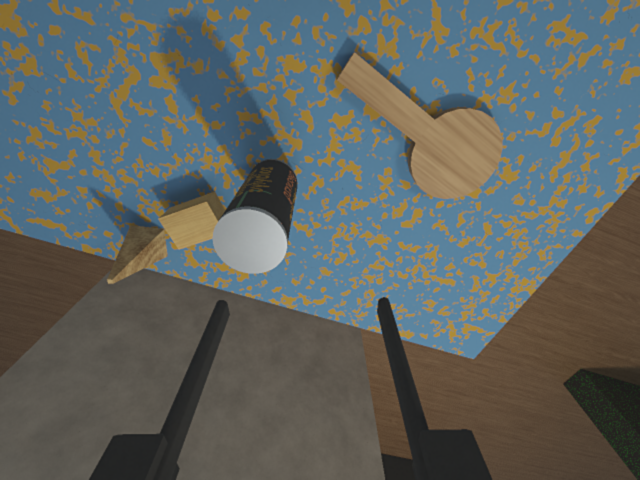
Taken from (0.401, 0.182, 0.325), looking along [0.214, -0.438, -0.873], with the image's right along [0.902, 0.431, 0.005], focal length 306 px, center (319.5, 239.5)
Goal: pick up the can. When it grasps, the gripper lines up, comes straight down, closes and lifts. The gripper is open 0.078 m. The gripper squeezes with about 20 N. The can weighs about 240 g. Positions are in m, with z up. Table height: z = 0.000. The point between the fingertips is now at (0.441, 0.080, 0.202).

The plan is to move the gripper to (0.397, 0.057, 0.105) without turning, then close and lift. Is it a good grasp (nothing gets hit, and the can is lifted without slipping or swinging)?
Yes.

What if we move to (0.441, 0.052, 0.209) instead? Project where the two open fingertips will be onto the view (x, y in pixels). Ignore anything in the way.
(210, 352) and (353, 350)

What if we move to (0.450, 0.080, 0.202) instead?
(244, 313) and (391, 311)

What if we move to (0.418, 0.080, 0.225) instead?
(165, 327) and (341, 324)

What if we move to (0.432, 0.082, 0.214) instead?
(204, 316) and (366, 313)

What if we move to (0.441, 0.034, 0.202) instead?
(205, 361) and (337, 359)

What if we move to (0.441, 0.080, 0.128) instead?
(254, 240) and (360, 238)

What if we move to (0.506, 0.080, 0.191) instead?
(337, 331) and (467, 329)

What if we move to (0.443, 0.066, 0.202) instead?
(224, 326) and (366, 324)
